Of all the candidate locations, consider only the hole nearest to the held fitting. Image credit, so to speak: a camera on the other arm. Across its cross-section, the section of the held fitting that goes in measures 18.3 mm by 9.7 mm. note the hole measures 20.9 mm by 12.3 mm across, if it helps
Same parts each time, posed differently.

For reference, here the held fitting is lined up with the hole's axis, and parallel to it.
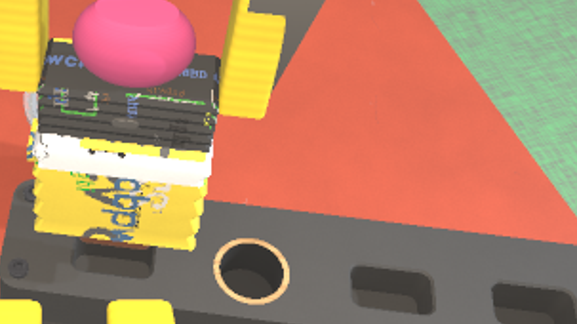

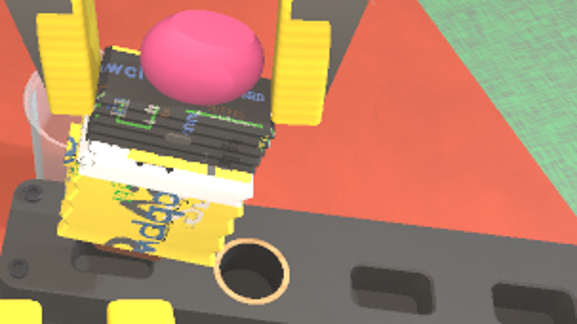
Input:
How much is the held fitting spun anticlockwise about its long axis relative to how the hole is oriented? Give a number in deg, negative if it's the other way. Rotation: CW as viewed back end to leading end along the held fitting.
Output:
0
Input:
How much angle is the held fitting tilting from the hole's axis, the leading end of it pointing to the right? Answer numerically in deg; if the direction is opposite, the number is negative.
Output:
-8
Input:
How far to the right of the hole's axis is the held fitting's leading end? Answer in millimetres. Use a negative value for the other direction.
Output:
+3.8
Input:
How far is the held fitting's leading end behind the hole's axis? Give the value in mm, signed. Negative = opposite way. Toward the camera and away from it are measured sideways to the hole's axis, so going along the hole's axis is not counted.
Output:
-1.8
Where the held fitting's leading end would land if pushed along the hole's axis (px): (127, 260)

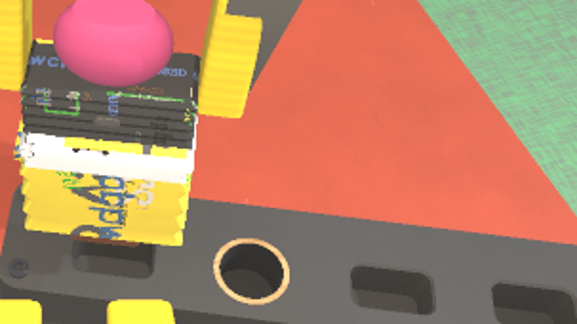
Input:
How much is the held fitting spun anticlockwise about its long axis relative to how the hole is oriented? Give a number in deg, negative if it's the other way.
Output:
0
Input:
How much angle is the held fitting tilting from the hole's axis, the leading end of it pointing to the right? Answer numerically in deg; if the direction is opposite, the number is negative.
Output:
+1
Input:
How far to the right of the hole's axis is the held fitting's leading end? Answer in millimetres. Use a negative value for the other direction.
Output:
-2.4
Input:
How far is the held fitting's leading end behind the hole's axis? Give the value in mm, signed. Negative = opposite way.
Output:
+2.5
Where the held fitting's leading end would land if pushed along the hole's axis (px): (105, 244)
